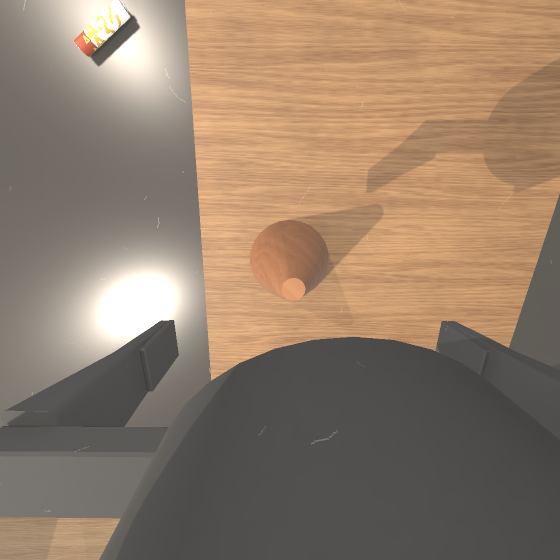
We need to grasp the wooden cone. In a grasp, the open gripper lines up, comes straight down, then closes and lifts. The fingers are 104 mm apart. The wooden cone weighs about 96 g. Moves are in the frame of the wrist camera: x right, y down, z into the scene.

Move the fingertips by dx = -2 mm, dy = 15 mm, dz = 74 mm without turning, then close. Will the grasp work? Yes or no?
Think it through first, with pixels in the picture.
Open fingertips: (219, 334) and (365, 334)
Their height above the table: 72 mm
Way in: clear.
Between the pads: nothing. They close 19 mm to the side of it.
Answer: No

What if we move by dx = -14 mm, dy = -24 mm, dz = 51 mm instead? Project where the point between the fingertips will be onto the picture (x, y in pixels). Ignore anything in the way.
(274, 278)

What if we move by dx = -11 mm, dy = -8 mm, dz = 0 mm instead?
(278, 318)
